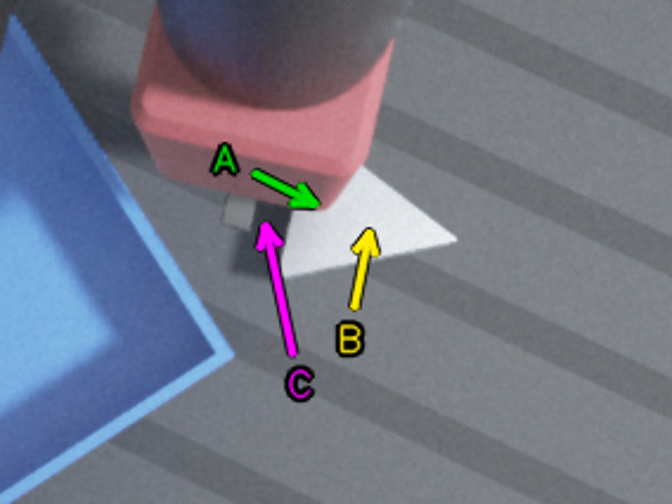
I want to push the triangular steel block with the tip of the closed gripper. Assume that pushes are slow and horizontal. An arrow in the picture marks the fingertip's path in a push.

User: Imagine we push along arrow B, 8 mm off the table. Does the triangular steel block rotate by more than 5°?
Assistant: Yes
